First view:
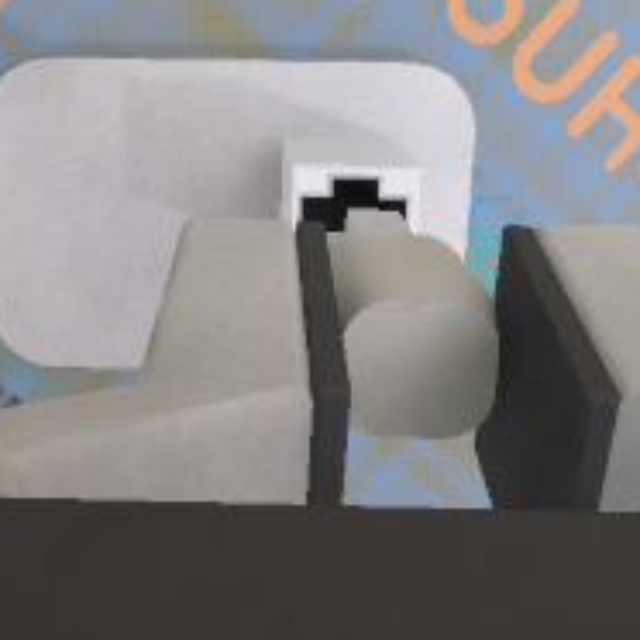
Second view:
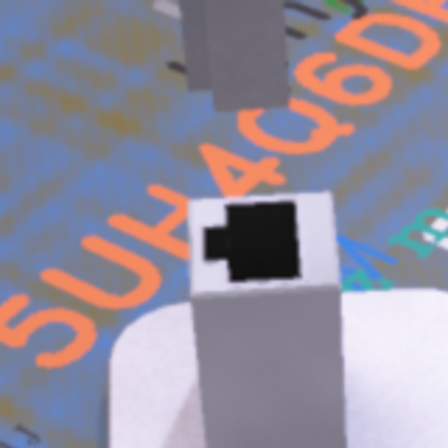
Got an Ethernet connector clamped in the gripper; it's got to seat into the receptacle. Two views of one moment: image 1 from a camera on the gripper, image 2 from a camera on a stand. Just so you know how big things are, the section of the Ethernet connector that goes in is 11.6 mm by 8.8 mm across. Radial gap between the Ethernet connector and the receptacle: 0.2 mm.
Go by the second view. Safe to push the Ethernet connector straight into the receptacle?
Yes. It's lined up and straight, so slide it straight in.
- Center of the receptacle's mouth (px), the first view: x=352, y=227
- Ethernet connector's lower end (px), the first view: x=369, y=264
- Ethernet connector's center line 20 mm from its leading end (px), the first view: x=393, y=317
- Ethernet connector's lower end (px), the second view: x=249, y=73
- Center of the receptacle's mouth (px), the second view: x=262, y=241
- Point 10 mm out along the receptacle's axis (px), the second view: x=256, y=154
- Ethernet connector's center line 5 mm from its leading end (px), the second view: x=246, y=23
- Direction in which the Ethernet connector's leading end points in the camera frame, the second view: [0.02, 0.65, 0.76]
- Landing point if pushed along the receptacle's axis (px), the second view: x=261, y=241
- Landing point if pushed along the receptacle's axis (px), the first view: x=351, y=226
